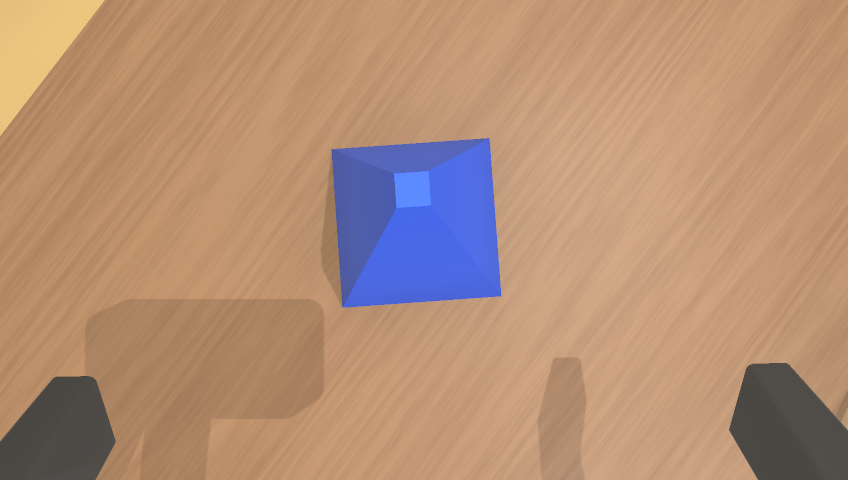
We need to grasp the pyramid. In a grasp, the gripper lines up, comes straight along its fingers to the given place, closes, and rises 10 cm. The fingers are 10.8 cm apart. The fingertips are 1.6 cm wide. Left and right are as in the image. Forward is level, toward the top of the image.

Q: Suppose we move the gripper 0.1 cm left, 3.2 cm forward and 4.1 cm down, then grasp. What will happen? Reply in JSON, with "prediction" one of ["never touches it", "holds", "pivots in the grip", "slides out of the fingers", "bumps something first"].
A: {"prediction": "holds"}

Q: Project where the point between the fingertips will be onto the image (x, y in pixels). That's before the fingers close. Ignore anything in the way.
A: (416, 230)

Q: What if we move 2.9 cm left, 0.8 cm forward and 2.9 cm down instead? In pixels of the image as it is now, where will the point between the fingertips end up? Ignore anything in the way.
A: (286, 340)

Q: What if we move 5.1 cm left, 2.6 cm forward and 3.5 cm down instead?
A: (194, 256)
